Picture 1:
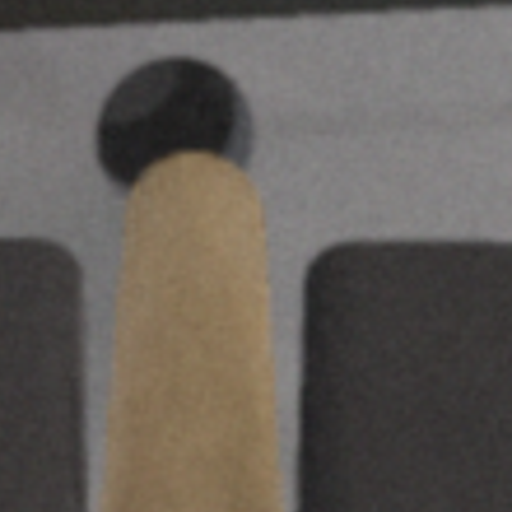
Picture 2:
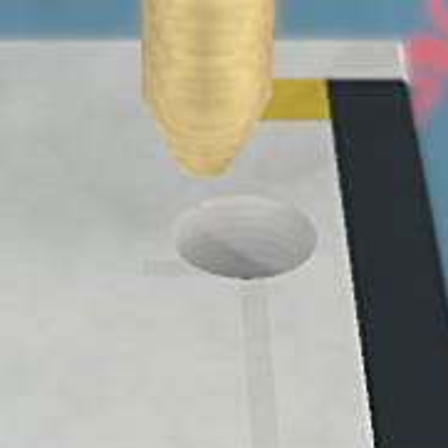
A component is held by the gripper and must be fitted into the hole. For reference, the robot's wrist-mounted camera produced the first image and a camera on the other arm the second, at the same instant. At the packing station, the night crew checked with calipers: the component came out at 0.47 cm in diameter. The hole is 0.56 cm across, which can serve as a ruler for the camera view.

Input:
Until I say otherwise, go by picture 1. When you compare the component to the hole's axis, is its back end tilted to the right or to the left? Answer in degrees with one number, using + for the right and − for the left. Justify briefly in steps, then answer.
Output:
Tip at (194, 204)
30 mm back along its center line: (191, 458)
If it were straight, that would be at (372, 455)
The difference has a component of 178.1 px to the left
At about 36.9 px/mm, that's 178.1 / 36.9 = 4.8 mm
Its back end leans asin(4.8 / 30) = 9° that way, so its tip points to the right
Answer: -9
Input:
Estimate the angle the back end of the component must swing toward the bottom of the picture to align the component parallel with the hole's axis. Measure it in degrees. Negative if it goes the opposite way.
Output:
0
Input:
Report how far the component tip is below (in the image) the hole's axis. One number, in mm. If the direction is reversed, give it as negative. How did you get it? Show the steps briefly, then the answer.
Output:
Tip at (194, 204), hole at (175, 137)
Gap along the axis ≈ 3.1 mm
Pushed straight in, it lands at (180, 184)
Its miss has a component of 47.5 px toward the bottom of the picture
Scale that way ≈ 28.89 px/mm
Offset = 47.5 / 28.89 = 1.6 mm
Answer: 1.6
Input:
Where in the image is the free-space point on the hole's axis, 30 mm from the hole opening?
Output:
(344, 365)
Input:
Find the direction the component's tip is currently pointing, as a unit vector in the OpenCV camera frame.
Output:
[0.02, -0.39, 0.92]
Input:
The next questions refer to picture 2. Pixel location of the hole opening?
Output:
(244, 236)
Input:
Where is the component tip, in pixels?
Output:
(203, 167)
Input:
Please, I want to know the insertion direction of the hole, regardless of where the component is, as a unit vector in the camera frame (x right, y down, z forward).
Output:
[0.00, 0.70, 0.72]
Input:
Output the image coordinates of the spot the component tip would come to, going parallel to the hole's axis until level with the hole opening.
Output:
(200, 238)
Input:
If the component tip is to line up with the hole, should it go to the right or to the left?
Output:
right
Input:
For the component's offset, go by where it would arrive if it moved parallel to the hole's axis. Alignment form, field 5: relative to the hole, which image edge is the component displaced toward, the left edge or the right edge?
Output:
Left edge
